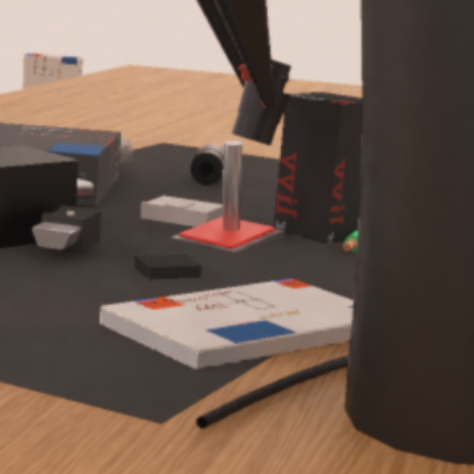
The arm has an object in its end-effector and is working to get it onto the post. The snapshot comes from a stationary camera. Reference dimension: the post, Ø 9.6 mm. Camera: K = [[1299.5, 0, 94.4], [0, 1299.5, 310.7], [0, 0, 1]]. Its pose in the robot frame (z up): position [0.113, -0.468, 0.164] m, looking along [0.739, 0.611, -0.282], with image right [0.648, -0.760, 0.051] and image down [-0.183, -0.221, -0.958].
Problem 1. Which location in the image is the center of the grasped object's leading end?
[251, 139]

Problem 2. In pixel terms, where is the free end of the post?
[233, 142]

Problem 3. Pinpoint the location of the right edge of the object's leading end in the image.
[270, 146]

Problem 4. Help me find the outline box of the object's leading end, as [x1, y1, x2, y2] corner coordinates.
[231, 133, 270, 146]

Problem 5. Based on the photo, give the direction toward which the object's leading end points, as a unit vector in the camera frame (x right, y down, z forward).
[-0.30, 0.94, 0.17]

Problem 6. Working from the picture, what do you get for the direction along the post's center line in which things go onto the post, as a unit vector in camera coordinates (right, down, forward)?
[0.01, 0.93, 0.36]

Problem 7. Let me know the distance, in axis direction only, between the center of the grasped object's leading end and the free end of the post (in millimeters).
3.9 mm

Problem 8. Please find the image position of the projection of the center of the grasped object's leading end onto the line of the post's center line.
[233, 135]

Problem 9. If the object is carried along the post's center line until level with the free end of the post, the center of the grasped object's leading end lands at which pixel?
[250, 147]

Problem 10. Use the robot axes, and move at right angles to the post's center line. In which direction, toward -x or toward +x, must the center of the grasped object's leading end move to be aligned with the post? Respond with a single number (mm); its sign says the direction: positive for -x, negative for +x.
-2.6

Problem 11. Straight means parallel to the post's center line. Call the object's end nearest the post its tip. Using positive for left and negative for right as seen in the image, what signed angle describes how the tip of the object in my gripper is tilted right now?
17°

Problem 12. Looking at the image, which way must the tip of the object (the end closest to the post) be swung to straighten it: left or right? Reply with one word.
right

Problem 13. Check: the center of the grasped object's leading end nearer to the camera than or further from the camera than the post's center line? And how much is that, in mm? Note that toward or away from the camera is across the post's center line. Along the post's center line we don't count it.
Can't tell exactly from this view: somewhere between 19.0 mm nearer and 4.0 mm nearer. I'd look again from closer, or from another side.

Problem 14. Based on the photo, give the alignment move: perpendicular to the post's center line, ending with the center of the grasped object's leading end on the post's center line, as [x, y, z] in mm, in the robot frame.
[2.6, 12.8, 0.3]

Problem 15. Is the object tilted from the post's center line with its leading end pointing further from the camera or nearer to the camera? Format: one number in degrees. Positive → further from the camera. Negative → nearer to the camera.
-13

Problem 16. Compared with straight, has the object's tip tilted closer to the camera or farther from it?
Closer to the camera.

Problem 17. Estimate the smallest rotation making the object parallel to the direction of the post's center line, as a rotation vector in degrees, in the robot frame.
[-7, -20, -1]

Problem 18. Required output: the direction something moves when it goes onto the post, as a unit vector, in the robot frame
[0.10, 0.00, -0.99]
